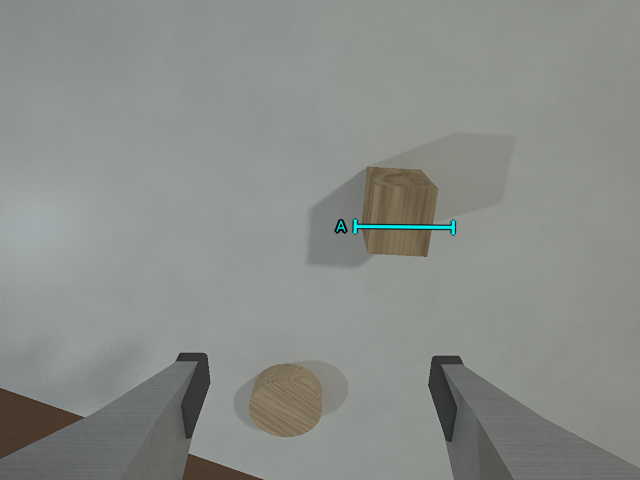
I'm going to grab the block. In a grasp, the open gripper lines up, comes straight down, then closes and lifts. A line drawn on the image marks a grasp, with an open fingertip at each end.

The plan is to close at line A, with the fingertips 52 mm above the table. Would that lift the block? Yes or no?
No
